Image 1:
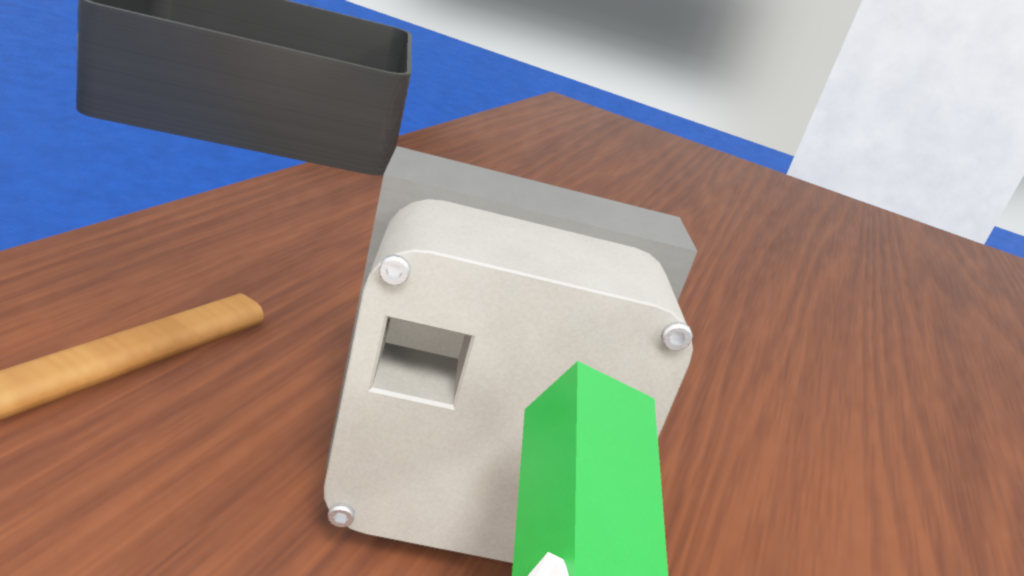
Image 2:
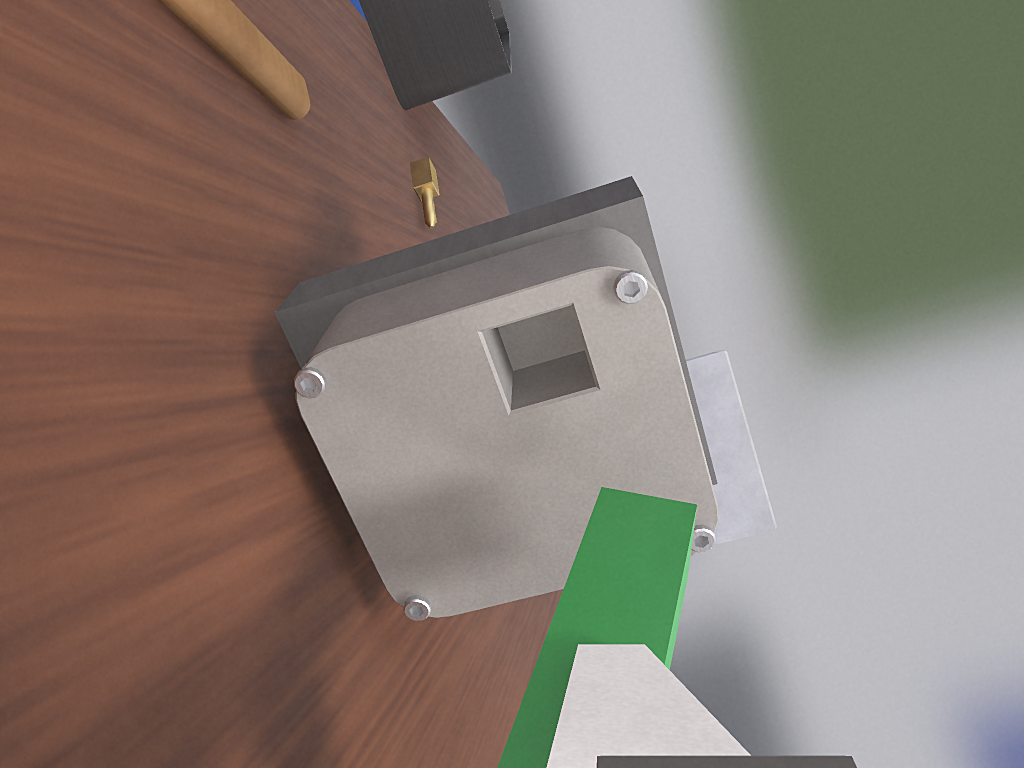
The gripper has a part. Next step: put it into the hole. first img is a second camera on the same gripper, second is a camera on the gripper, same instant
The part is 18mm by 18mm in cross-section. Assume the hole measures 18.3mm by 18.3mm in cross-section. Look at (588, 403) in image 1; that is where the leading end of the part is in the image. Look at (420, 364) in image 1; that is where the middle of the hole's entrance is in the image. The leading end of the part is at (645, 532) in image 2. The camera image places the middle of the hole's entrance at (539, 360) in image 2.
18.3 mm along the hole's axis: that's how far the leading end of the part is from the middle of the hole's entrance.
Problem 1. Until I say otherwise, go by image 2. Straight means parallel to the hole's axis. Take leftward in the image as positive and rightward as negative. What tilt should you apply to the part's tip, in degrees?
17°
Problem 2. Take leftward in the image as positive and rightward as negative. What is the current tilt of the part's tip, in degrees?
-17°
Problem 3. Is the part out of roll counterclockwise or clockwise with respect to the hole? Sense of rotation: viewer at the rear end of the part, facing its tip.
clockwise
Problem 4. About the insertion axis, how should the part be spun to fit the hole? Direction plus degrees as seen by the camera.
CCW 18°
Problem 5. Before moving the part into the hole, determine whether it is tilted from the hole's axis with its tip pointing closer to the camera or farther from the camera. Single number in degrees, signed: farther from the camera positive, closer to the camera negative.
-3
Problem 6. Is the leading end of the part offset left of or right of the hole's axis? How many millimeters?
right, 16 mm
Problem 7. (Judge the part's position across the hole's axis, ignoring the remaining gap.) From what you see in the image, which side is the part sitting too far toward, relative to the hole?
The right
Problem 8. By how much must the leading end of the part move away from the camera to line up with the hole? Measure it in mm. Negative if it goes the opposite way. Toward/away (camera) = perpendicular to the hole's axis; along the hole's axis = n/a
-31
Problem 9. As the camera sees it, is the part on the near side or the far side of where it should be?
the far side
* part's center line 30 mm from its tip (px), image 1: (588, 545)
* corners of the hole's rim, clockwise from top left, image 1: (387, 318), (471, 337), (452, 406), (371, 389)
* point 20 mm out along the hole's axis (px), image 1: (410, 418)
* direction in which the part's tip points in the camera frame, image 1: [0.08, -0.69, 0.72]
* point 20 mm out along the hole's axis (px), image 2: (540, 405)
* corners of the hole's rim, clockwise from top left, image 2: (481, 333), (570, 306), (596, 388), (510, 412)
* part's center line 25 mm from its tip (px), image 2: (619, 627)
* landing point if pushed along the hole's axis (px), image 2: (634, 481)
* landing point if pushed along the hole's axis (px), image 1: (581, 355)
